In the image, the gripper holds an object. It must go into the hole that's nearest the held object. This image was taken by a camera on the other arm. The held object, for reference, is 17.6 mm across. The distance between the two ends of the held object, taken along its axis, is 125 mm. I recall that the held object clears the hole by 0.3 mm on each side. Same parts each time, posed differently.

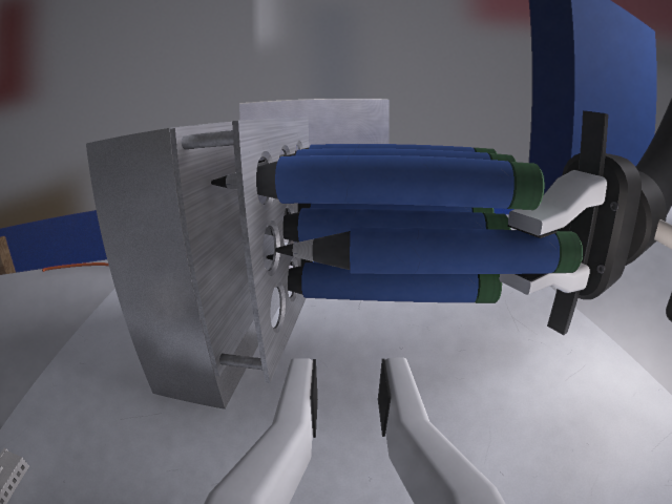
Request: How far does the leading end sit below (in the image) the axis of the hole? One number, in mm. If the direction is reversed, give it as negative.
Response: 0.6

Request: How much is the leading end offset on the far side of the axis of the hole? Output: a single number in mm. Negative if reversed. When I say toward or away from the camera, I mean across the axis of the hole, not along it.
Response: -2.0

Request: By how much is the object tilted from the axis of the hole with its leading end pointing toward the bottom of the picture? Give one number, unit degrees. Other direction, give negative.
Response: 1
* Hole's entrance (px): [272, 248]
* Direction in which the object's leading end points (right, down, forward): [-1.00, -0.01, 0.08]
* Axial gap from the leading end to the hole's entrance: 2.1 mm

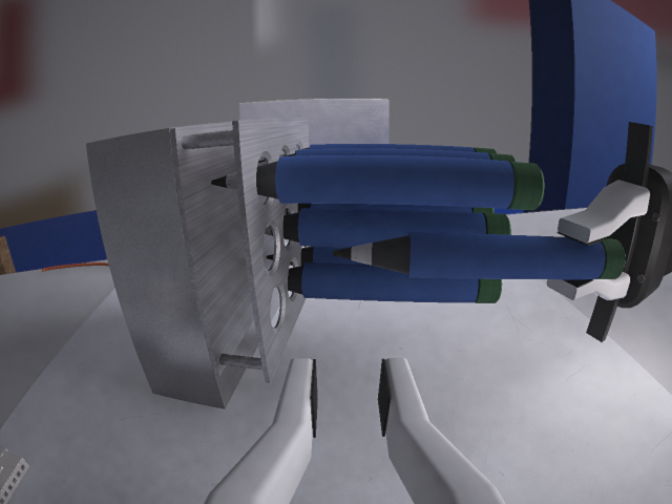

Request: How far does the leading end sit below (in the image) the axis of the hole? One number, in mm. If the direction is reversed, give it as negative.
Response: 1.3

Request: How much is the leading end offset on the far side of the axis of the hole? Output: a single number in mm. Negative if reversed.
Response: 1.6

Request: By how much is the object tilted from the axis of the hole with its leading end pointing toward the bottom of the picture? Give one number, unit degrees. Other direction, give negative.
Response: 0
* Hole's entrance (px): [272, 248]
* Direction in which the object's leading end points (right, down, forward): [-0.99, -0.02, 0.13]
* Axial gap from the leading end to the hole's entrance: 24.3 mm

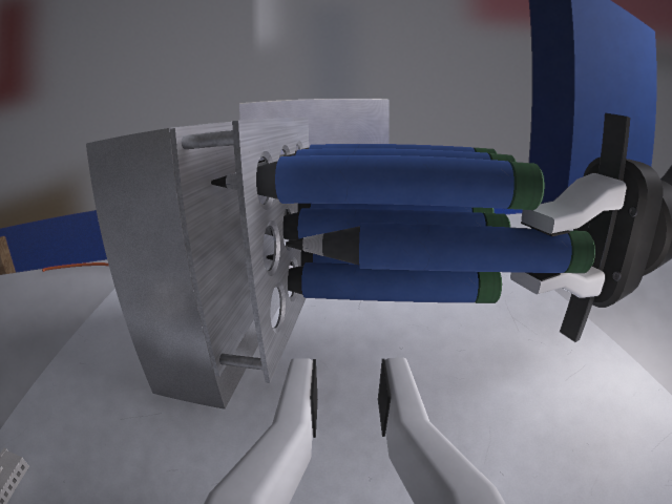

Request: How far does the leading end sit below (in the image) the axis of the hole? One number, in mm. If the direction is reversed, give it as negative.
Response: -1.9

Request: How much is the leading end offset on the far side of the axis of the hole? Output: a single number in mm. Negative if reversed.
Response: -0.4

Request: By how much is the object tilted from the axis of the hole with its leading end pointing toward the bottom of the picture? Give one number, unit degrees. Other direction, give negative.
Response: 0
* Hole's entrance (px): [272, 248]
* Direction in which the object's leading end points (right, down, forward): [-0.99, -0.03, 0.13]
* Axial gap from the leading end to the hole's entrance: 5.8 mm

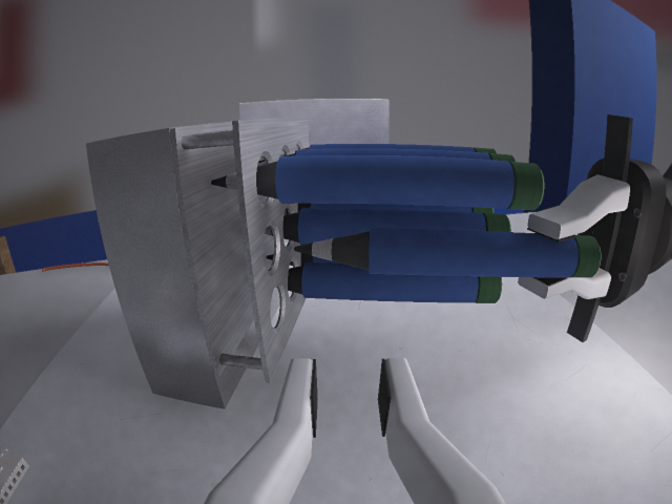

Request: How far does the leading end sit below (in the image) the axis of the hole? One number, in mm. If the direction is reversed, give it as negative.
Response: 0.0

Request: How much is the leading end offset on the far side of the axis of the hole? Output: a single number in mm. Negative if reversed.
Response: 0.0

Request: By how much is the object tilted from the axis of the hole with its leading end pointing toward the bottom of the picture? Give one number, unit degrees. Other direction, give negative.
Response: 0
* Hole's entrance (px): [272, 248]
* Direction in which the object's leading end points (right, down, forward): [-0.99, -0.03, 0.13]
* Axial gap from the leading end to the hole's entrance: 9.3 mm

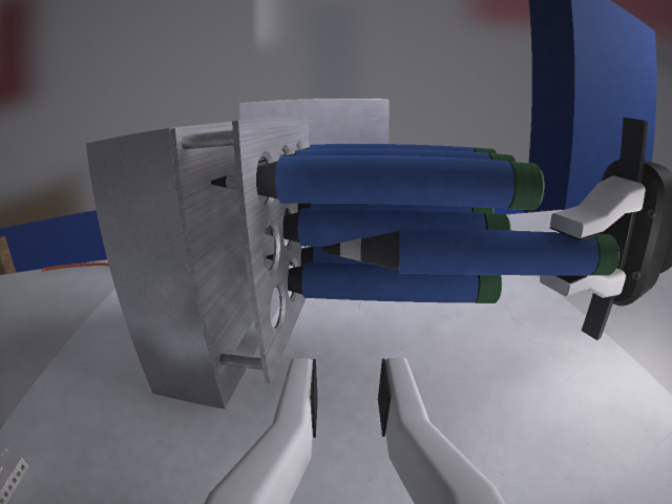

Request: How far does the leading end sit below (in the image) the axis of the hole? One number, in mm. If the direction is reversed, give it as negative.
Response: -0.1

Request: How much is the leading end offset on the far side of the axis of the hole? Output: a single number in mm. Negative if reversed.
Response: 0.0

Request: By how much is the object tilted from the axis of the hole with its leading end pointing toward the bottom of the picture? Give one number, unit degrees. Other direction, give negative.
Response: 0
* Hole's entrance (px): [272, 248]
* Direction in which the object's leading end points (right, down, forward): [-0.99, -0.02, 0.13]
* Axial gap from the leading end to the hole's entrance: 20.2 mm

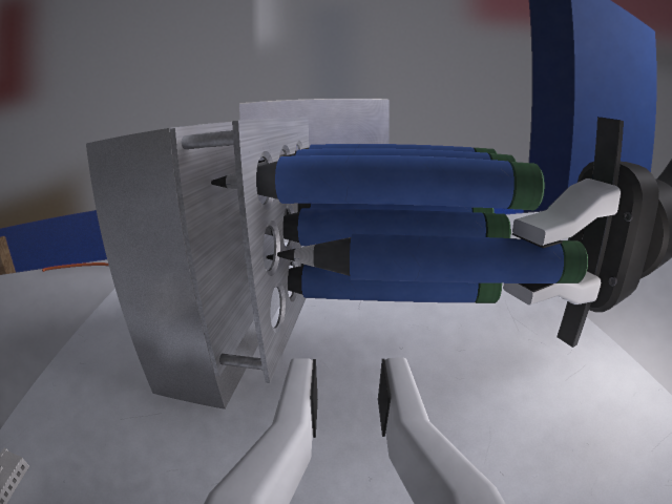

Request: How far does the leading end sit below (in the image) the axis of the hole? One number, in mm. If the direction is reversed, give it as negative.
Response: 2.4

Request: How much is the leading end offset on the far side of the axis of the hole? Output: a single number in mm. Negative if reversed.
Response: -0.1

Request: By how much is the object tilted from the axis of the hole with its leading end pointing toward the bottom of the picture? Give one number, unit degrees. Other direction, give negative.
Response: 0
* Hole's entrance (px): [272, 248]
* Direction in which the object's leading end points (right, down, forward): [-0.99, -0.03, 0.13]
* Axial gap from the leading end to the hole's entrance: 2.5 mm

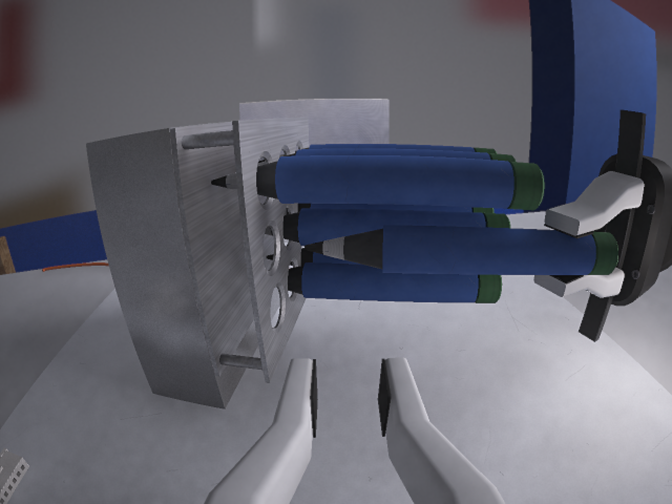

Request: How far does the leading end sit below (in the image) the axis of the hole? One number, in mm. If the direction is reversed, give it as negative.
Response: -0.6

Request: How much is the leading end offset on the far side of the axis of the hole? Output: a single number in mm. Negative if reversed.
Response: -4.2

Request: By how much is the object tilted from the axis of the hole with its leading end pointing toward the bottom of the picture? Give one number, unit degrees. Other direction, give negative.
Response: 0
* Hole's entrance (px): [272, 248]
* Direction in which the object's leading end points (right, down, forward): [-0.99, -0.02, 0.15]
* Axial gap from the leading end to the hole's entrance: 14.4 mm

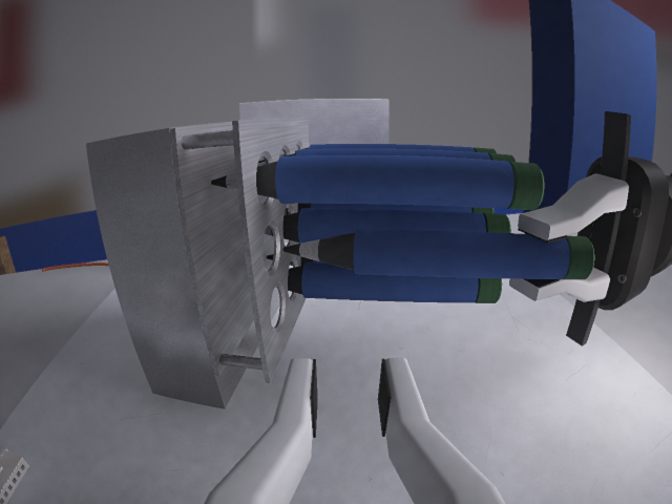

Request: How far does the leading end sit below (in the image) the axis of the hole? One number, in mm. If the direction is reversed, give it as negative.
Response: 0.3

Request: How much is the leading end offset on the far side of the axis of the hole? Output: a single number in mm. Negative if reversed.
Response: 2.4

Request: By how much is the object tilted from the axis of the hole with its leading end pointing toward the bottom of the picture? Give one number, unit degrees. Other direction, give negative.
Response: 0
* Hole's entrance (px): [272, 248]
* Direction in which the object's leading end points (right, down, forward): [-0.98, -0.03, 0.18]
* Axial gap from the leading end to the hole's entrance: 4.1 mm
